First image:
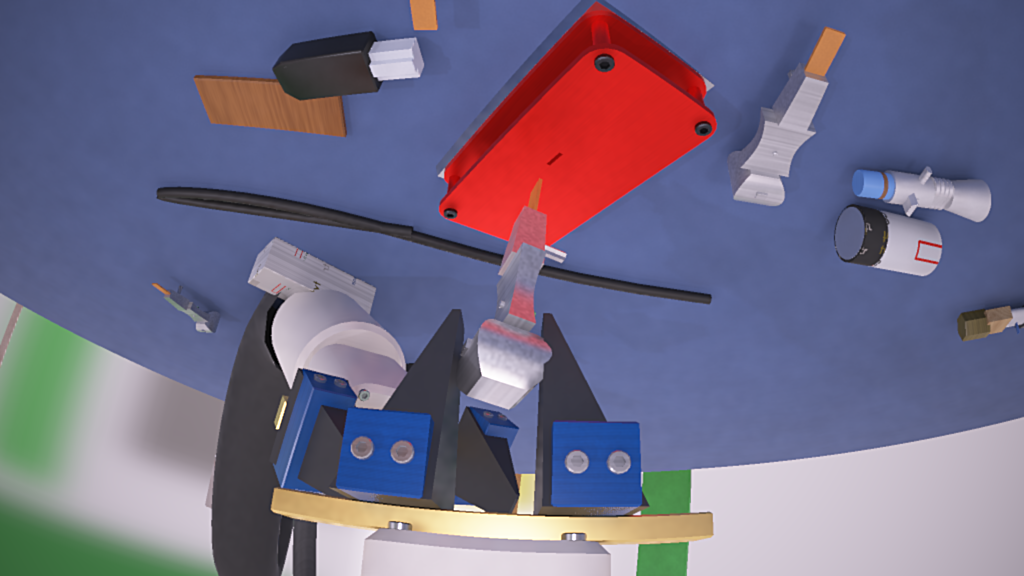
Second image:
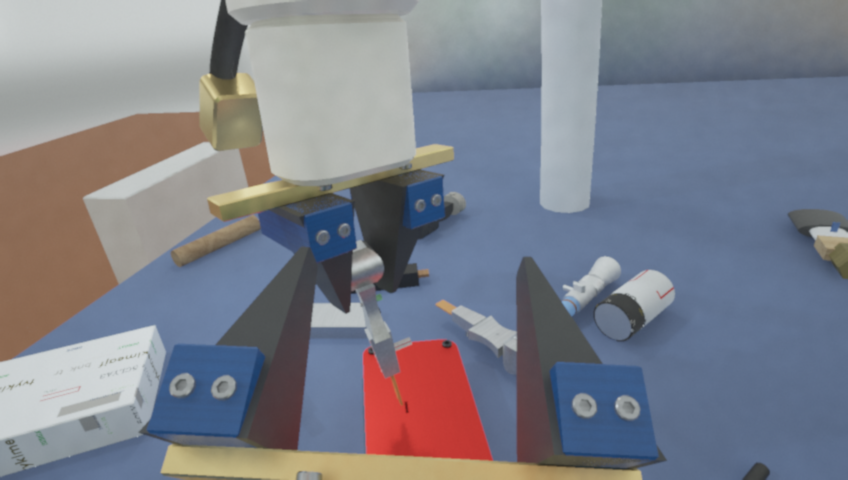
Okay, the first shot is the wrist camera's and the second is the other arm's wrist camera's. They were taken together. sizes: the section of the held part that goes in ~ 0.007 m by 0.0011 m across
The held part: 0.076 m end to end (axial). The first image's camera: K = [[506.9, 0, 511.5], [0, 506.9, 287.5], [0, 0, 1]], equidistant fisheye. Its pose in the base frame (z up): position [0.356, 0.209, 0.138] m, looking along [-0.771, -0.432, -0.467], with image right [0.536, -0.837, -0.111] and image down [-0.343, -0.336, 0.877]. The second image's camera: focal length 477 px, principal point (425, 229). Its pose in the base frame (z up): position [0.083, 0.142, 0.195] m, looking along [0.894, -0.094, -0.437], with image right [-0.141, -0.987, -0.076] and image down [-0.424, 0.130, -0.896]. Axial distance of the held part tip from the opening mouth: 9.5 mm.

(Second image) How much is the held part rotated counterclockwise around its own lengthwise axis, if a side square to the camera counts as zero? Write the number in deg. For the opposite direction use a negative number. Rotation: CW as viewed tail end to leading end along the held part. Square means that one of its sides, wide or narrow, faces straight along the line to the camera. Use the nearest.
5
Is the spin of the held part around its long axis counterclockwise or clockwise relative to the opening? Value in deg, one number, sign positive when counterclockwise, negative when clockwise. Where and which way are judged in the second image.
12
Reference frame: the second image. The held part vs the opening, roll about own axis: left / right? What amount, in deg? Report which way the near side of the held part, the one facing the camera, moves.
right, 12°
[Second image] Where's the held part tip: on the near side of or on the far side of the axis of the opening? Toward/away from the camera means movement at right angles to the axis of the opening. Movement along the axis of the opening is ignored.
near side
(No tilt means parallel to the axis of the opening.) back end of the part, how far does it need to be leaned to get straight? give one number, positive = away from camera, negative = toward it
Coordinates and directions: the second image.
-8°
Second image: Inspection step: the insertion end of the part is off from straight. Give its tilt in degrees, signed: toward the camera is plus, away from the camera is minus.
8°
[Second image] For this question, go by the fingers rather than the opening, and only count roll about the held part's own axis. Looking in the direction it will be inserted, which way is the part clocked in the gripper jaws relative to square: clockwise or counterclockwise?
Clockwise
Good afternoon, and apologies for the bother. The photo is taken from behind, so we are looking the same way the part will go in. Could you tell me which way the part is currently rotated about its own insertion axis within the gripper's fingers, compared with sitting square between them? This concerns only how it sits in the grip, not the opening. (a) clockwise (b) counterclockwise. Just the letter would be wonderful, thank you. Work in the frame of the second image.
a
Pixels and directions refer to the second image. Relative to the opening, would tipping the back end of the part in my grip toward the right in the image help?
Yes
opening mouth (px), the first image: (554, 159)
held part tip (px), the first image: (536, 185)
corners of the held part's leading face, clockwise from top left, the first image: (539, 177), (542, 179), (534, 193), (530, 192)
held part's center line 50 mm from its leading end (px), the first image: (513, 304)
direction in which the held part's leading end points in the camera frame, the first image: [0.15, -0.75, 0.64]
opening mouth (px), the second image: (406, 407)
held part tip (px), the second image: (400, 401)
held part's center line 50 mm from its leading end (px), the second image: (369, 304)
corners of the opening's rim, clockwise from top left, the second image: (404, 401), (407, 401), (409, 413), (405, 413)
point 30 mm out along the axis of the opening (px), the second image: (405, 357)
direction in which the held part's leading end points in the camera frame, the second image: [0.25, 0.92, 0.30]
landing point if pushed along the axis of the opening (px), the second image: (400, 416)
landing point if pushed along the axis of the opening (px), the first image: (537, 163)
